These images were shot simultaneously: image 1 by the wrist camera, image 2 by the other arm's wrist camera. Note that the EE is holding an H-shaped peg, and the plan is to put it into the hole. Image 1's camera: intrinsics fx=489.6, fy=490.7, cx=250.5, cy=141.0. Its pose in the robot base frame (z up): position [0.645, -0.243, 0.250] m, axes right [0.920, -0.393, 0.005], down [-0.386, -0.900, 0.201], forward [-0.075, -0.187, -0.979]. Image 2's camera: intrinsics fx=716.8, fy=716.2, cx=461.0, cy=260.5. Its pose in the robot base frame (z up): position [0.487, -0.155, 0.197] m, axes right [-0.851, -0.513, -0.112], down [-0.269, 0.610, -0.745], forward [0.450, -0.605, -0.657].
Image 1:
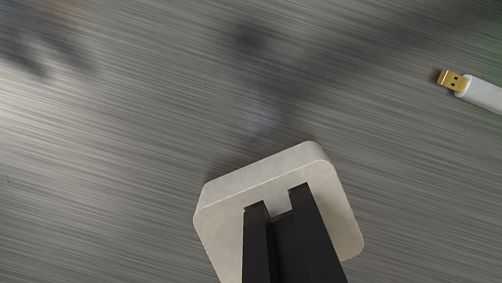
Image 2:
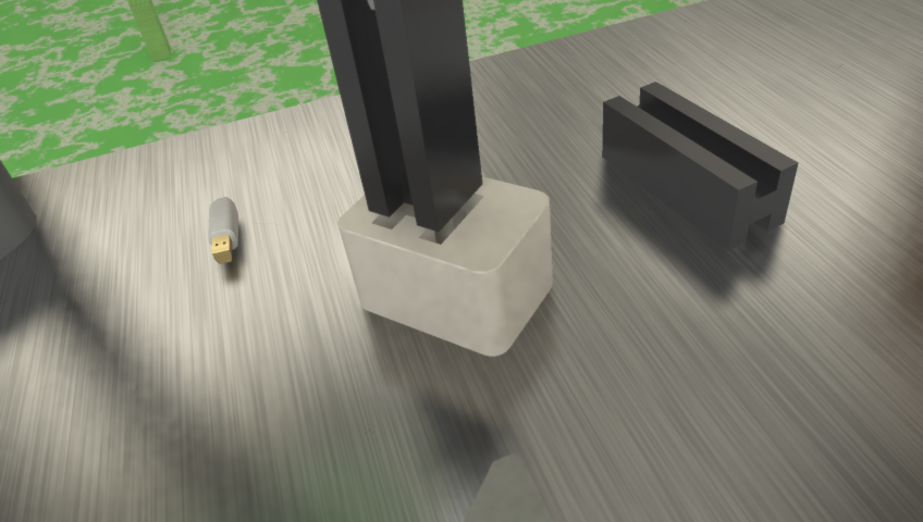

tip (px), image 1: [289, 229]
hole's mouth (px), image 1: [288, 224]
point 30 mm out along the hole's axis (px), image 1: [293, 251]
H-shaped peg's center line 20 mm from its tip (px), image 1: [292, 247]
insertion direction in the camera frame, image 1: [0.00, -0.20, 0.98]
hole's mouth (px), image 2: [428, 209]
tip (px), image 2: [426, 197]
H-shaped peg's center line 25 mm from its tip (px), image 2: [416, 141]
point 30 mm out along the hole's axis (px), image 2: [416, 143]
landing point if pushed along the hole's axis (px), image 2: [428, 209]
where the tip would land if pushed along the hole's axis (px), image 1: [288, 224]

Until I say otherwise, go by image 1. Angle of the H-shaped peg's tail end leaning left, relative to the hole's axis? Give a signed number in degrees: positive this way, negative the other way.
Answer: 0.0

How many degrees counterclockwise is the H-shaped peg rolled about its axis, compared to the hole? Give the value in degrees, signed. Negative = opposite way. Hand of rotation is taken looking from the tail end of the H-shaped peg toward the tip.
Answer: 0.0
